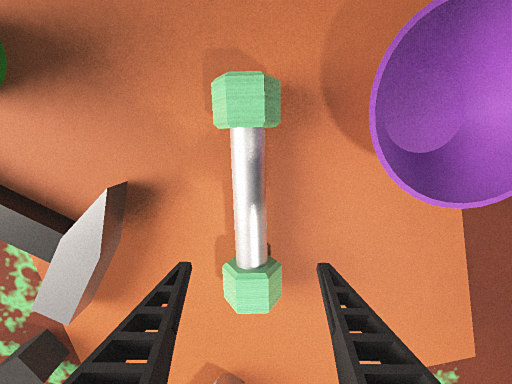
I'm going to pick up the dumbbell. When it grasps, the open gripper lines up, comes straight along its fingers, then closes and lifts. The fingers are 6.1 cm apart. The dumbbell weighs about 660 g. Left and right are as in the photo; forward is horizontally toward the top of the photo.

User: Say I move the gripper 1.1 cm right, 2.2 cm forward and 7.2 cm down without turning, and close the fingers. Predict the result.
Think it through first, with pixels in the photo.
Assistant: Open fingertips: (228, 189) and (311, 190)
Their height above the table: 1.6 cm
Way in: clear.
The fingers overlap it by 1.9 cm from their tips.
Width at the pads: 2.3 cm
Once gripped, the pads press on it head-on.
Weight: about 660 g
Center of mass: (249, 198)
The pads can hold that.
Answer: It's held firmly, and lifts cleanly.

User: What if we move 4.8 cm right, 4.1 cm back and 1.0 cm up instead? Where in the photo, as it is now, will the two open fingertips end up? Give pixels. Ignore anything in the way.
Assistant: (289, 353) and (415, 354)

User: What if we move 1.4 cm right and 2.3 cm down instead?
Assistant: (226, 245) and (332, 246)

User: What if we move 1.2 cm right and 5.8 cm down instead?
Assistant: (228, 225) and (314, 225)

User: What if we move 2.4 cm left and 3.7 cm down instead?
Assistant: (168, 236) and (265, 237)

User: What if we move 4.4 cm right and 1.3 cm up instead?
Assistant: (284, 279) and (422, 280)

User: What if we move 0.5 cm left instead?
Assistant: (181, 264) and (306, 265)

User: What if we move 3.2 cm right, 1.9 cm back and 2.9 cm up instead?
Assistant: (257, 344) and (411, 344)
